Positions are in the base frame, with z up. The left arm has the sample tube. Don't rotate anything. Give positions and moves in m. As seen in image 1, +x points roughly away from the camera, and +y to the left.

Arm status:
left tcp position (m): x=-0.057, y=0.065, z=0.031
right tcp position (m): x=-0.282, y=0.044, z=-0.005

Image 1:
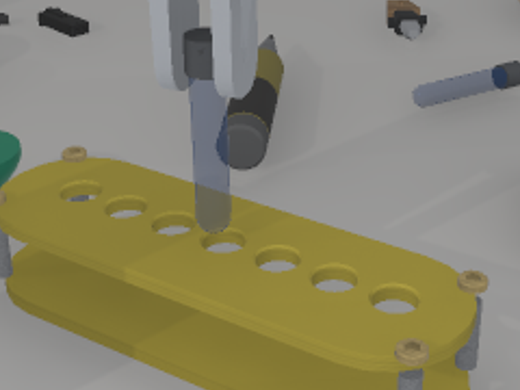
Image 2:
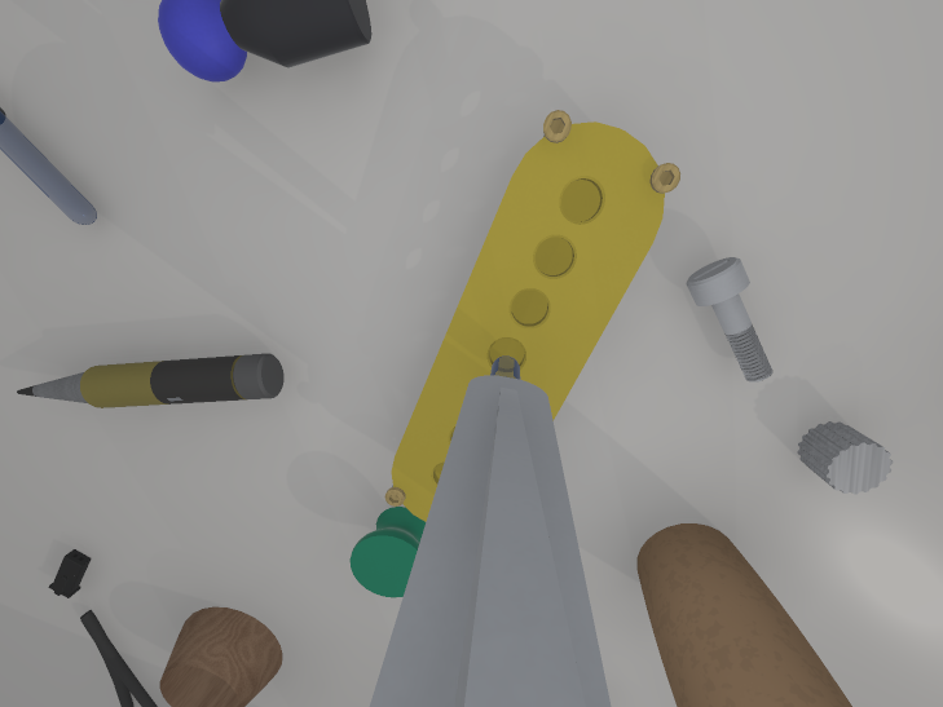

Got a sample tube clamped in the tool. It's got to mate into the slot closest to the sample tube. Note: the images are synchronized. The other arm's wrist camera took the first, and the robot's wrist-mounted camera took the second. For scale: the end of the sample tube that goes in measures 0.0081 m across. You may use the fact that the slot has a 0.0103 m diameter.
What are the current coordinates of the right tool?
x=-0.282, y=0.044, z=-0.005
